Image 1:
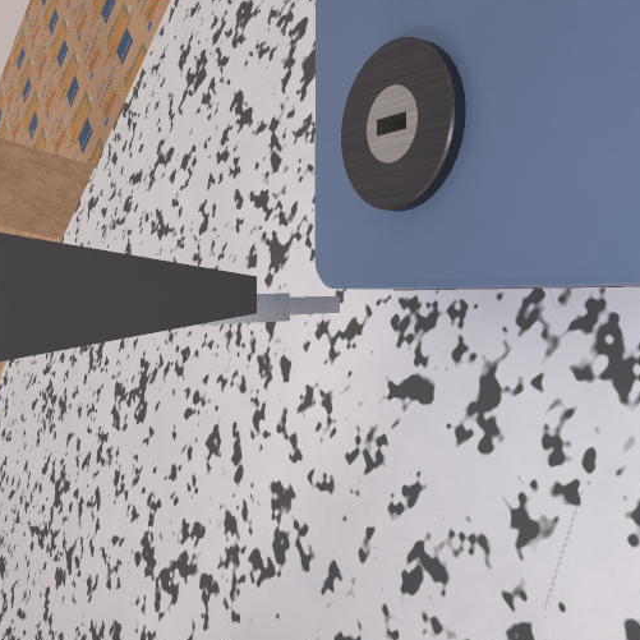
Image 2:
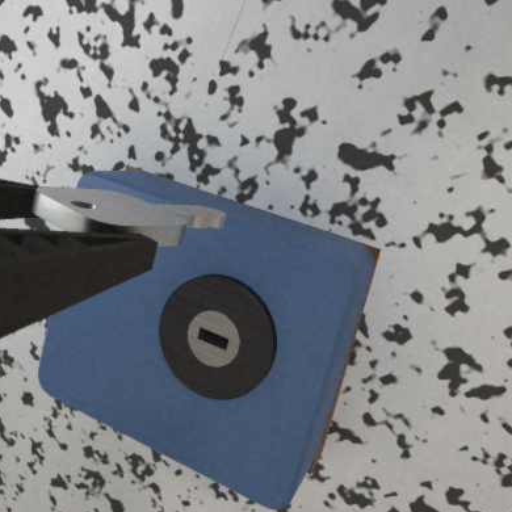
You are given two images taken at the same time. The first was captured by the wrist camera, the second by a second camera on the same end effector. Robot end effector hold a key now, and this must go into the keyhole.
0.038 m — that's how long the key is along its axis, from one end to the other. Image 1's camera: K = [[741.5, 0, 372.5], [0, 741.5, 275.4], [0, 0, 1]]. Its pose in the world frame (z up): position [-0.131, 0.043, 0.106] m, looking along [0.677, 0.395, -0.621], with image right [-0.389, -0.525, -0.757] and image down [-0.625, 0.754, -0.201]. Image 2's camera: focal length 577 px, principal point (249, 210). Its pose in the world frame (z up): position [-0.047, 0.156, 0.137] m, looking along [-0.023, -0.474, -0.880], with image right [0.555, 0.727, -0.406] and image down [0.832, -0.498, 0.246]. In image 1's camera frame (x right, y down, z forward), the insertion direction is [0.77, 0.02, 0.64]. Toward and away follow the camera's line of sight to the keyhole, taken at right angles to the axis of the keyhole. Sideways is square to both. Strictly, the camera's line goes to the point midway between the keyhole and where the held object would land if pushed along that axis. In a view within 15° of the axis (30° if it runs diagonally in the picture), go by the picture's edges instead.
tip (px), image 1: (333, 304)
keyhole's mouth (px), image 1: (391, 124)
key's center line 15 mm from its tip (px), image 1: (267, 306)
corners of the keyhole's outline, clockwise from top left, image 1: (376, 119), (406, 111), (406, 128), (376, 136)
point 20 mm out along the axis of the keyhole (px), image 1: (293, 104)
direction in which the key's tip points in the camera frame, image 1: [0.58, 0.02, 0.81]
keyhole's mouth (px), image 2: (213, 338)
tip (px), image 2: (220, 216)
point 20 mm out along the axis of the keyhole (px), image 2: (170, 366)
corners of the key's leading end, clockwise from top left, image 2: (217, 209), (225, 212), (222, 224), (214, 221)
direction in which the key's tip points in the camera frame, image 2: [0.58, 0.02, 0.81]
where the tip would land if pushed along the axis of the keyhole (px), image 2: (243, 212)
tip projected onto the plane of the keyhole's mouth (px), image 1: (394, 304)
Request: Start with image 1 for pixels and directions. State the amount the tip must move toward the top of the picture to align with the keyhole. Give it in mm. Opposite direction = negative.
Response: +30
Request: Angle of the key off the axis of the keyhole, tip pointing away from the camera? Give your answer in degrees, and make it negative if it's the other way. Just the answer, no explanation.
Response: +15
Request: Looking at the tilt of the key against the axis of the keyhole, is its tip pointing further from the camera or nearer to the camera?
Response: further
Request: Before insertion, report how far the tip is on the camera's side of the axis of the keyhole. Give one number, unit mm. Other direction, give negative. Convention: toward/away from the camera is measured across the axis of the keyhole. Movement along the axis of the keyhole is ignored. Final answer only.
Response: +5
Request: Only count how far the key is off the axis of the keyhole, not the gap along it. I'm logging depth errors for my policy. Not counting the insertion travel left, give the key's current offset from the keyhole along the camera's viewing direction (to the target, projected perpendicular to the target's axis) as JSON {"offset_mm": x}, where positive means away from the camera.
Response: {"offset_mm": -5}
